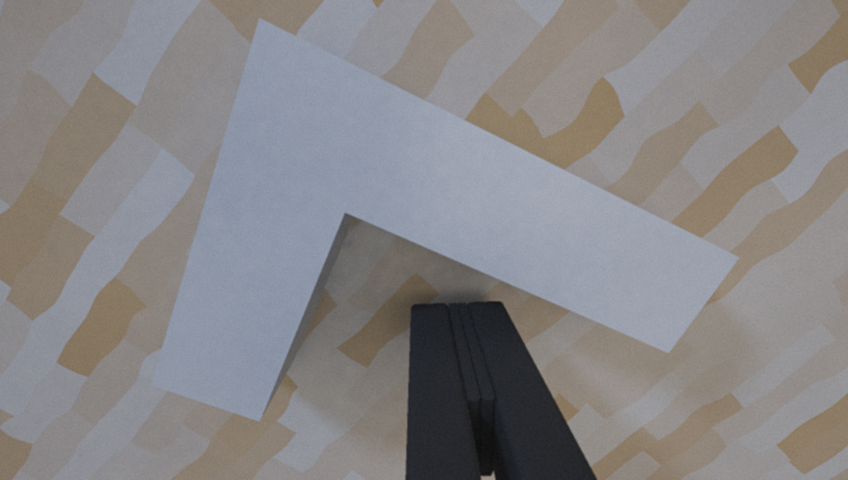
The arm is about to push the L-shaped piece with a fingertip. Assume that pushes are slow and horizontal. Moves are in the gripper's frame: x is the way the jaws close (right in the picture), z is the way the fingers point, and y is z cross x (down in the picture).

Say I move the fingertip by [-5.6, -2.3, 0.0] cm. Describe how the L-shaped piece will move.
It slides, and turns clockwise by about 20° (seen from above).
